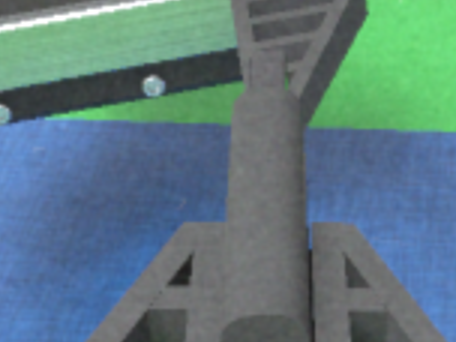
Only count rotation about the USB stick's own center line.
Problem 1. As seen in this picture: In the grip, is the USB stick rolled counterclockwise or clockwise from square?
Counterclockwise
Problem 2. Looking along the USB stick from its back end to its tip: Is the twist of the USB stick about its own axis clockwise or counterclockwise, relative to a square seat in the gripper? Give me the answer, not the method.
Counterclockwise
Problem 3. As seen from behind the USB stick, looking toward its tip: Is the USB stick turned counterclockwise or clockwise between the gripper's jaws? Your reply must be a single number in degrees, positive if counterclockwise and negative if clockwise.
3.8
